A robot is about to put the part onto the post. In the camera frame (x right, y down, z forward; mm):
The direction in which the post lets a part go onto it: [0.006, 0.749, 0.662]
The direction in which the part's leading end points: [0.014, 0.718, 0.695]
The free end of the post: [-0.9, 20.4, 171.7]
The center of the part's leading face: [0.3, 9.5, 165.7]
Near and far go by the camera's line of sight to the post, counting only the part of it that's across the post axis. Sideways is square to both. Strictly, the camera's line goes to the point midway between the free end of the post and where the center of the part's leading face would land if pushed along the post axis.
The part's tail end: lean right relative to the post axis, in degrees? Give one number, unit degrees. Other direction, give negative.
0
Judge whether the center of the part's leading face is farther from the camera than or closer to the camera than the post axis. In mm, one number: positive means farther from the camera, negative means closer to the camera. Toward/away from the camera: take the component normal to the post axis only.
2.7
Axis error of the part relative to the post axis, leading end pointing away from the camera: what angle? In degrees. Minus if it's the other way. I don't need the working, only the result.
3
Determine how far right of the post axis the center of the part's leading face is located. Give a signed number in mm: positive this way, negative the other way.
1.3
